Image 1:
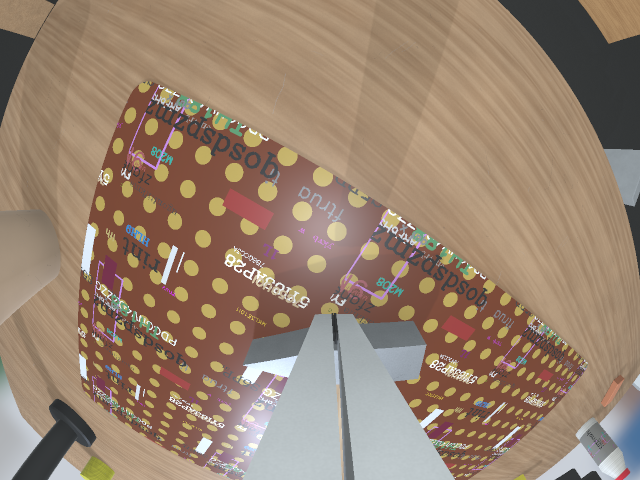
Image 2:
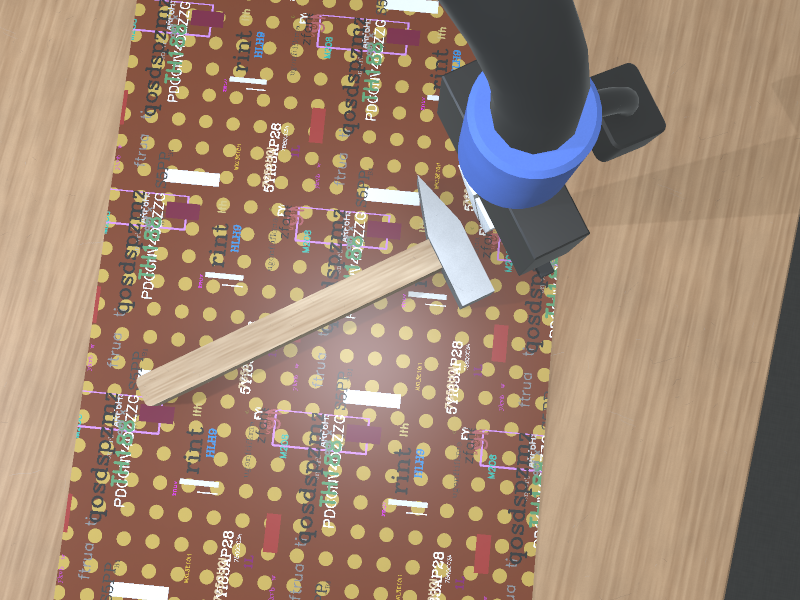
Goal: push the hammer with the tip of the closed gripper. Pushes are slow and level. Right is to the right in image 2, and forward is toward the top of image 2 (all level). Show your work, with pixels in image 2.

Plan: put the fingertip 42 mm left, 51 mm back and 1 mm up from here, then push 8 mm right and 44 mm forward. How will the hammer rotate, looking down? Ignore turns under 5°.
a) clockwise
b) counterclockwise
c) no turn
Center of mass: (431, 261)
Path: (426, 289) to (436, 229)
The line of the push goes through the center of mass.
That leaves almost no lever to turn it.
Answer: c
